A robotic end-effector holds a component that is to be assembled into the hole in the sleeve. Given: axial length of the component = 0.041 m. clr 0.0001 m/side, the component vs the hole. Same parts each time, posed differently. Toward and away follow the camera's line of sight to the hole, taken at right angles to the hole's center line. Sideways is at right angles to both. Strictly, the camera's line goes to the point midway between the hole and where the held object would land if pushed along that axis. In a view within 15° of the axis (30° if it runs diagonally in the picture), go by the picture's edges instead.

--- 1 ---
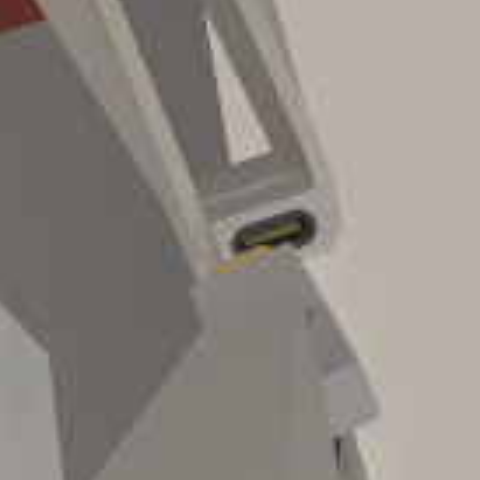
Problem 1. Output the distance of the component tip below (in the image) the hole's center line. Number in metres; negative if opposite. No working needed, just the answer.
0.0022
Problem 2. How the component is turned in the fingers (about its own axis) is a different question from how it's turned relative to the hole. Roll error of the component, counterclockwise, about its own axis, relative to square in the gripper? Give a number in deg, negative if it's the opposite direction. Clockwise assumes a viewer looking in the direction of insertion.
0.0
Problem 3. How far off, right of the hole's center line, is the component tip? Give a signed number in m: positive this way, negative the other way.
-0.0050
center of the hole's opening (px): (274, 236)

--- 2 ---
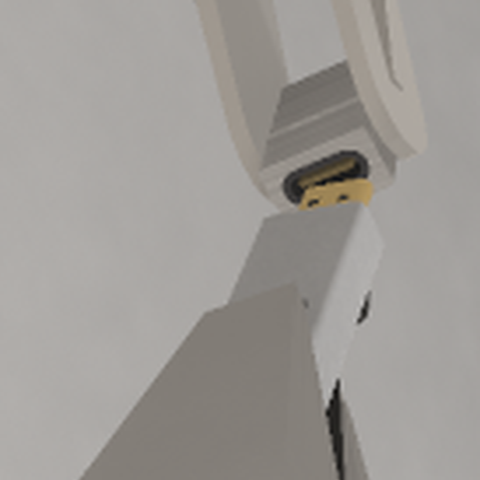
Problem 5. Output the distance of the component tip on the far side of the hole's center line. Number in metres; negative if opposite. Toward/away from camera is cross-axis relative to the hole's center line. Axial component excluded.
-0.0006
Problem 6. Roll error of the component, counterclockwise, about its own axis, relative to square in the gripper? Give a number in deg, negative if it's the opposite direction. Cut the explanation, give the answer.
-1.6
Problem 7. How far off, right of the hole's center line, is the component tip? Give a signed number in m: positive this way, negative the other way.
0.0018
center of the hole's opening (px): (325, 178)

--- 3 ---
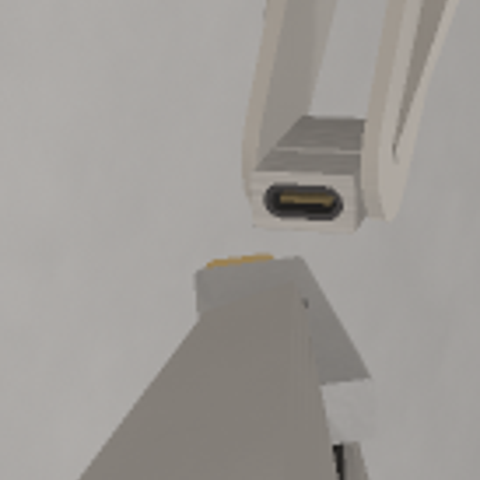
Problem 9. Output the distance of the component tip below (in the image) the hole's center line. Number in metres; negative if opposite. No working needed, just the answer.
-0.0016
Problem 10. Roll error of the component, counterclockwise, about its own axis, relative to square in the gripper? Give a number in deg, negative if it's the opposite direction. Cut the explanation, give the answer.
-17.7
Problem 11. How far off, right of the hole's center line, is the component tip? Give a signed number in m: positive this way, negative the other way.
-0.0003
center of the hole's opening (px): (303, 202)

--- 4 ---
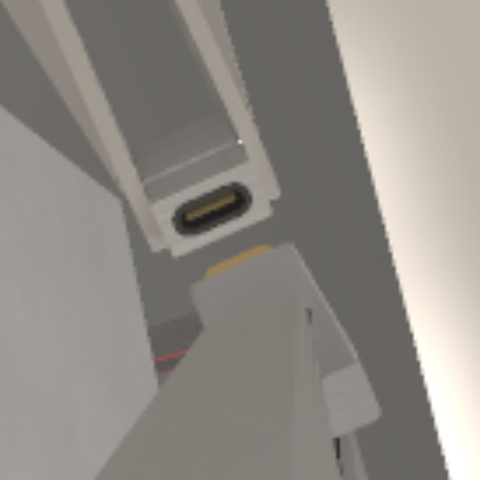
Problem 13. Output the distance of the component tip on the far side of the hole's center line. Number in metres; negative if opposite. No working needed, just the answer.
0.0000
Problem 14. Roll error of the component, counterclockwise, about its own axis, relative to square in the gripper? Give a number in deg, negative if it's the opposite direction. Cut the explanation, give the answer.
0.0
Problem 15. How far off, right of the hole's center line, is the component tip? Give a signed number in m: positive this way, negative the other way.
0.0000
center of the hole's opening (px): (212, 209)

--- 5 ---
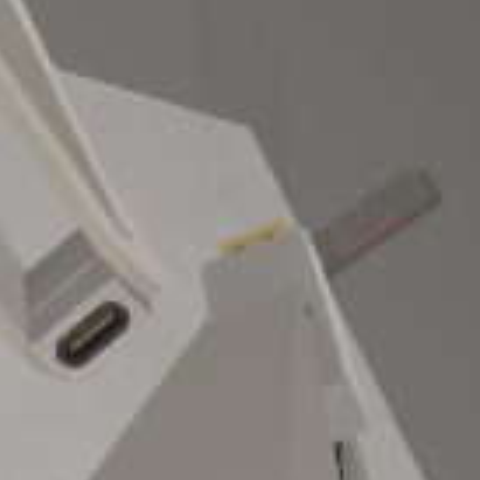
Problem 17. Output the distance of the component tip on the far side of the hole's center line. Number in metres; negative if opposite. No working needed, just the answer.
-0.0094
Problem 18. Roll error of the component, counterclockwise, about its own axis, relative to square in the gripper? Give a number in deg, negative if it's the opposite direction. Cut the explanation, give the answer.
-0.2
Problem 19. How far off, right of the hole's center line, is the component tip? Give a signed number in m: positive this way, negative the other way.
0.0213
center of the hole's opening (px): (92, 335)

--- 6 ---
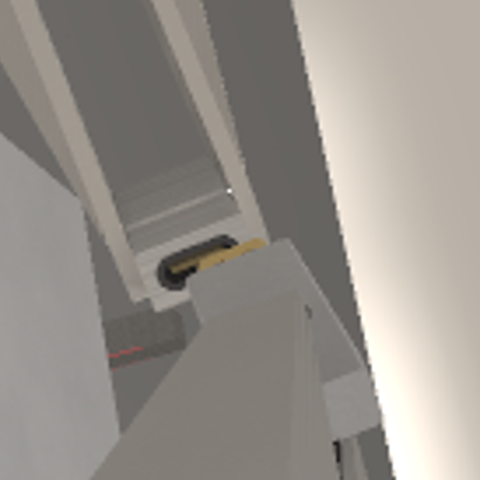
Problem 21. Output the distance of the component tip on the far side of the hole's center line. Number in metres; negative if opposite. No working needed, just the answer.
-0.0012
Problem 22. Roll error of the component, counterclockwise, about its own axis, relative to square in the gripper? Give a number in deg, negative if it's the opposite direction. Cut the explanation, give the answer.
-3.1
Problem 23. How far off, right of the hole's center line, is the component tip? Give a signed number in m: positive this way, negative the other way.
0.0038
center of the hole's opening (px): (198, 263)

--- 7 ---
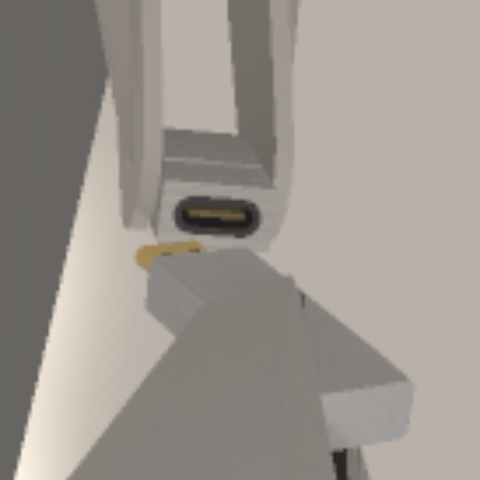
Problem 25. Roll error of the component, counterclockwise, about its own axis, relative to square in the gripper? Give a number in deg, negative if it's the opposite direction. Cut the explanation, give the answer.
-25.3
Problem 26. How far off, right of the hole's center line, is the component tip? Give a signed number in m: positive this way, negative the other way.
-0.0069
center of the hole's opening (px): (217, 216)

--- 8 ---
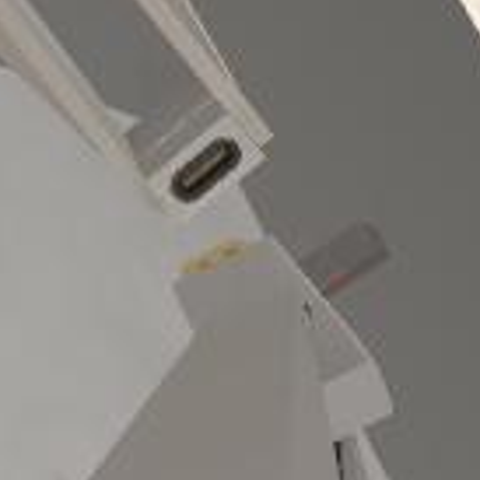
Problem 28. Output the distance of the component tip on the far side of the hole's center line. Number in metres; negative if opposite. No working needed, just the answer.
0.0009
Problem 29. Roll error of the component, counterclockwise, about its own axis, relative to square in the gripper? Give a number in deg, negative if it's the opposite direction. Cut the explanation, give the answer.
0.1
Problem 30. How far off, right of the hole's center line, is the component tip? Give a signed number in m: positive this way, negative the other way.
-0.0042
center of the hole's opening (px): (205, 170)
